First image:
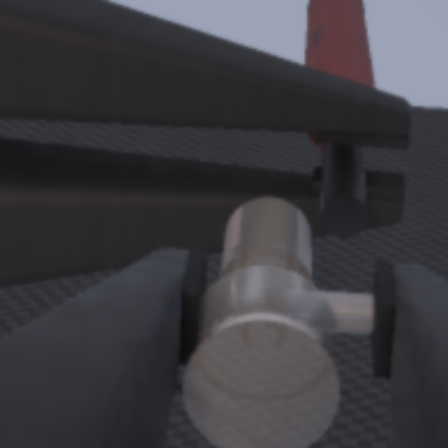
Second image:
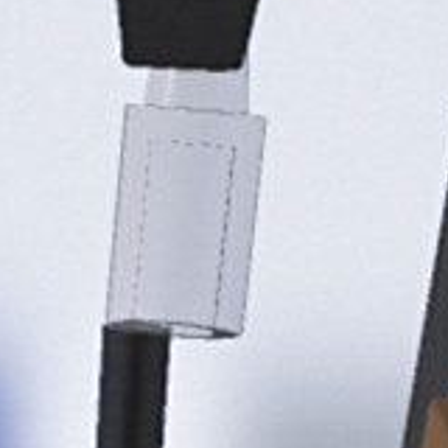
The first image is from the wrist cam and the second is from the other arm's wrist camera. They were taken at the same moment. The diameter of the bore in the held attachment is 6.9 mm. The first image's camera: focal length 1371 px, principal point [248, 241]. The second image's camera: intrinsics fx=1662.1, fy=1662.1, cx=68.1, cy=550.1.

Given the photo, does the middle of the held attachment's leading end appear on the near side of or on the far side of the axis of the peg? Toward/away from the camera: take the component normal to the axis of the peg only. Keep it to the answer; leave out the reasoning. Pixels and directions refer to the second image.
Near side

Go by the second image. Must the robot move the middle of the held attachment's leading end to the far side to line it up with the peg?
Yes

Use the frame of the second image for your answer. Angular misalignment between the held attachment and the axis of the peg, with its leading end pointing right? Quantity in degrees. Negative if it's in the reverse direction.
-2

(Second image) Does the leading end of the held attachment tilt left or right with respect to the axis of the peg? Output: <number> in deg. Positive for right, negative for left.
-2
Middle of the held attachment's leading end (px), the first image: [268, 236]
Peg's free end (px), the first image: [344, 216]
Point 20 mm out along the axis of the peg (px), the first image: [347, 269]
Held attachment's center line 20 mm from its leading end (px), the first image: [265, 296]
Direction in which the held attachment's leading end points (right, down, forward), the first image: [0.03, -0.37, 0.93]
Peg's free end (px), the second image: [137, 327]
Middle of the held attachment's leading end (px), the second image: [173, 329]
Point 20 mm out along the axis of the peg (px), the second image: [151, 94]
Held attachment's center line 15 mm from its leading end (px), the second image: [192, 143]
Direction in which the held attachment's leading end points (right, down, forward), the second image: [-0.09, 0.96, 0.25]
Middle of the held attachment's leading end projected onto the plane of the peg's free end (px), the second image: [172, 346]
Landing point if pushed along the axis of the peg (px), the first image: [268, 233]
